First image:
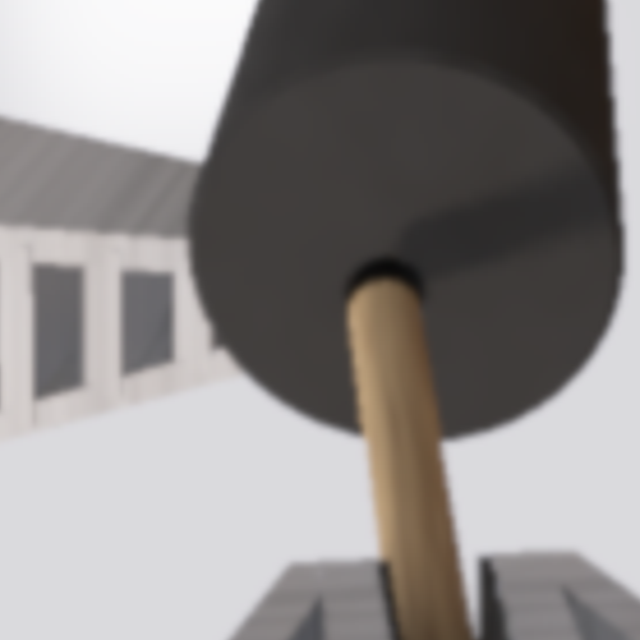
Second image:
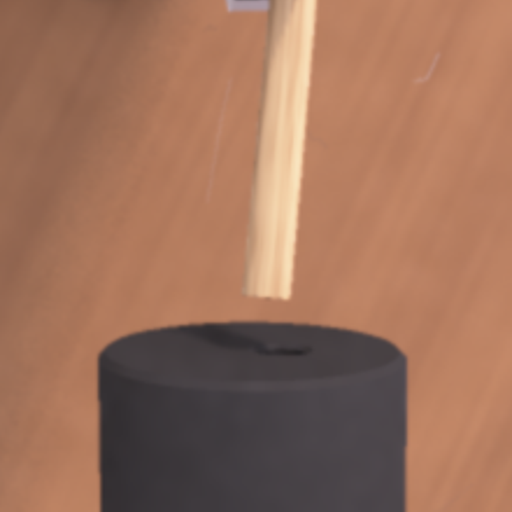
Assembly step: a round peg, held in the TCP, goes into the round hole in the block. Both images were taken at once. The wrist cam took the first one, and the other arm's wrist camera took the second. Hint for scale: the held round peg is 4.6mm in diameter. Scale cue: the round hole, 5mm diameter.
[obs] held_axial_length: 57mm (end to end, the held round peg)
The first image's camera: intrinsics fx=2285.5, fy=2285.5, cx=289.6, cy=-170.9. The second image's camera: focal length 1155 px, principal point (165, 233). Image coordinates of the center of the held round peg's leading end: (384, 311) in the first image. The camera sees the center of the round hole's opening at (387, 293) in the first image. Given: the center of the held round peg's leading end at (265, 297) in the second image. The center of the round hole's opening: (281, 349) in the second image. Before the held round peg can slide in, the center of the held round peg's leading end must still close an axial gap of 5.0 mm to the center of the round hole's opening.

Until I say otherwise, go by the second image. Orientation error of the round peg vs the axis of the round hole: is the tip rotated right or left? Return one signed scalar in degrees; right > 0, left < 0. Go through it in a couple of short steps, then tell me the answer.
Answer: Tip at (265, 297)
20 mm back along its center line: (284, 88)
If it were straight, that would be at (265, 83)
The difference has a component of 19.2 px right
At about 10.63 px/mm, that's 19.2 / 10.63 = 1.8 mm
Its rear end leans asin(1.8 / 20) = 5° that way, so its tip points left
Final answer: -5
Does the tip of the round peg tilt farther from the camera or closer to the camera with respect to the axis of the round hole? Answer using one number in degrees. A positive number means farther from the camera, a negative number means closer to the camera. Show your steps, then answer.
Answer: If it were straight, the round peg would be seen about 81° from end-on
It's seen about 91° from end-on
Its rear end leans 91 - 81 = 10° farther from the camera, so its tip points closer to the camera
Final answer: -10
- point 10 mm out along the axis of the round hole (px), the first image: (377, 371)
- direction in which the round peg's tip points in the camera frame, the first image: [-0.05, -0.41, 0.91]
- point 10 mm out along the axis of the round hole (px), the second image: (281, 244)
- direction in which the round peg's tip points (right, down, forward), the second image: [-0.10, 0.99, -0.06]
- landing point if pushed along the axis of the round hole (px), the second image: (265, 349)
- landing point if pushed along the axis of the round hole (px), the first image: (389, 273)
